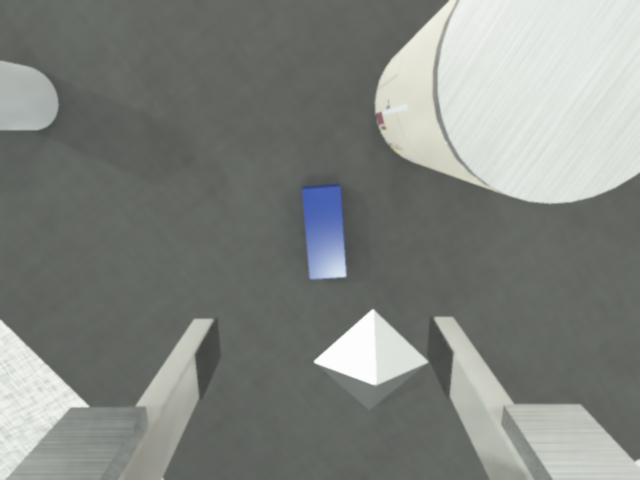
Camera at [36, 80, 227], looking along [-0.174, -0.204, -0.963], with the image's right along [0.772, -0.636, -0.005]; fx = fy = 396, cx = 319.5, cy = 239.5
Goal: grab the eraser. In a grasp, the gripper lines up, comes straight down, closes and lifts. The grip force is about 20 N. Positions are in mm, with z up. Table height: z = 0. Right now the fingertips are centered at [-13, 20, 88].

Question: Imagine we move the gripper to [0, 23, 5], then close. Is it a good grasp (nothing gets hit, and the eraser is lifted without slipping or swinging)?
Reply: Yes.
